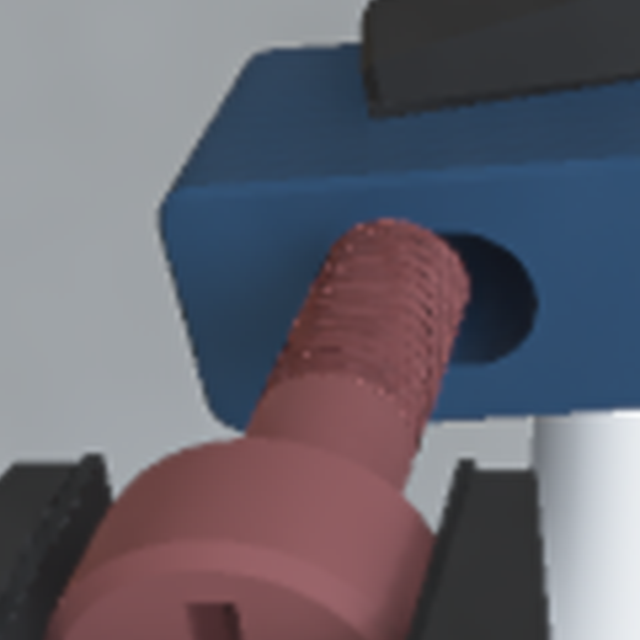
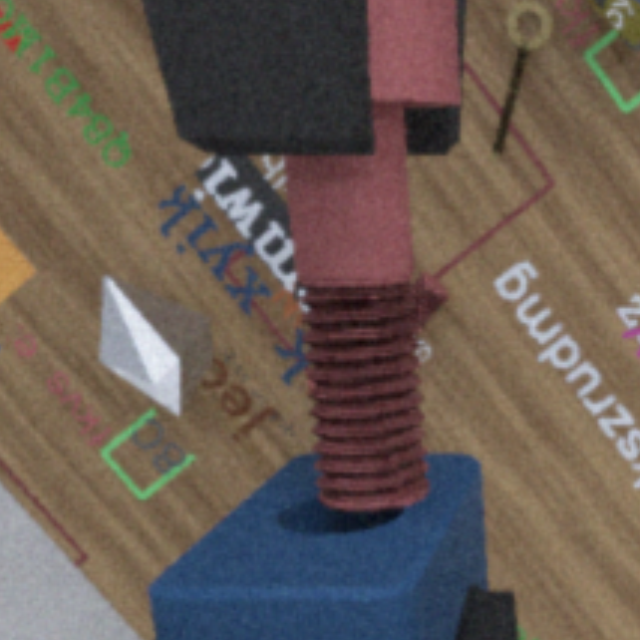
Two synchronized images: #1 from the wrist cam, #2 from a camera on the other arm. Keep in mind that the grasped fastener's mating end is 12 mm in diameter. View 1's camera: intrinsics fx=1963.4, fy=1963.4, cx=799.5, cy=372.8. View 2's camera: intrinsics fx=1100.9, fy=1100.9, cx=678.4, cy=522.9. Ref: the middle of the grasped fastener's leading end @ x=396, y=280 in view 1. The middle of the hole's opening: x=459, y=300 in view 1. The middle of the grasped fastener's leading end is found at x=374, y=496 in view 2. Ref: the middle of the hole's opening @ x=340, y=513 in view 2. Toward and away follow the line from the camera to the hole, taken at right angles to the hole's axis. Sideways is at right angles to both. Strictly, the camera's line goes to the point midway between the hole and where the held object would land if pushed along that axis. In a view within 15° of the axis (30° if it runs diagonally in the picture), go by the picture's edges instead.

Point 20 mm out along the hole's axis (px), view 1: x=420, y=435
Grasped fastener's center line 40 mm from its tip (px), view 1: x=277, y=586
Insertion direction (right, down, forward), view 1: [0.00, -0.53, 0.85]
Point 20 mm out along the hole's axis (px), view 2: x=321, y=320
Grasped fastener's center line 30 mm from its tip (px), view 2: x=350, y=209
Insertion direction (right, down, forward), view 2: [-0.01, 0.94, 0.34]
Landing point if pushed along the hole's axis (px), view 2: x=374, y=498
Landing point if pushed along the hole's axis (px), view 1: x=396, y=279
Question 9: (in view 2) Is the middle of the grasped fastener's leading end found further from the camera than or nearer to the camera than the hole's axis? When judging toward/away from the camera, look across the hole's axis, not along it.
Further
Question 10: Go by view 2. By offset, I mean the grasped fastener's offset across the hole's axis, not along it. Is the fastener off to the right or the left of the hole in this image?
The right
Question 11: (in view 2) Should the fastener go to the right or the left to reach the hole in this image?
The left
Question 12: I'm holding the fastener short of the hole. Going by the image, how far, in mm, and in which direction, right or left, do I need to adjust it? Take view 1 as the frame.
5.4 mm, right
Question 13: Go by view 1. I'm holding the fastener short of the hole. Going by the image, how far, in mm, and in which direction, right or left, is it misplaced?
5.4 mm, left
